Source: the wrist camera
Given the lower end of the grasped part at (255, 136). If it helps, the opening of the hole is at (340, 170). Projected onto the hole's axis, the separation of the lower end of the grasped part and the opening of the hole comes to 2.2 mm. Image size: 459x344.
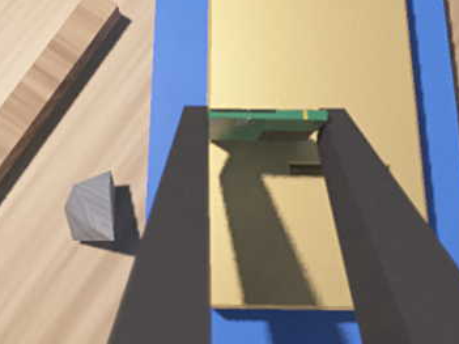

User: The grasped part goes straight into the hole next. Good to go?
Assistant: Not yet. Move the grasped part 20.5 mm right and 7.7 mm down in the image. Then slide it straight in.
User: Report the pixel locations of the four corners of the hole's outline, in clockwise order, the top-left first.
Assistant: (289, 163), (390, 165), (391, 176), (290, 175)
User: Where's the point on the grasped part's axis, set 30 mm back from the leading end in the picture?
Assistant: (267, 115)
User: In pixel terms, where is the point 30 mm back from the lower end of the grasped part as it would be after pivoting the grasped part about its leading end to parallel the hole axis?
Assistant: (267, 115)
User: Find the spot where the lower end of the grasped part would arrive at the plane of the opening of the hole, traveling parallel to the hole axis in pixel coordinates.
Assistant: (255, 137)
